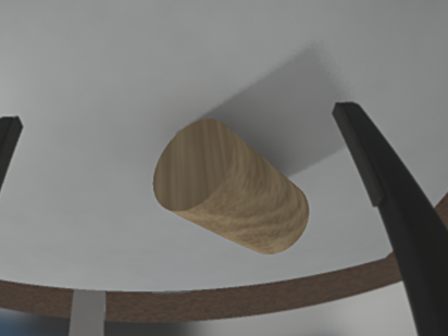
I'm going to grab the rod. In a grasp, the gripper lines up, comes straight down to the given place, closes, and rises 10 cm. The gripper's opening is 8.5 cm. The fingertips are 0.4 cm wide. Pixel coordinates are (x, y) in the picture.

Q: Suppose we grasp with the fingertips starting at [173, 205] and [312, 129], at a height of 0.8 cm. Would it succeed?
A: Yes.
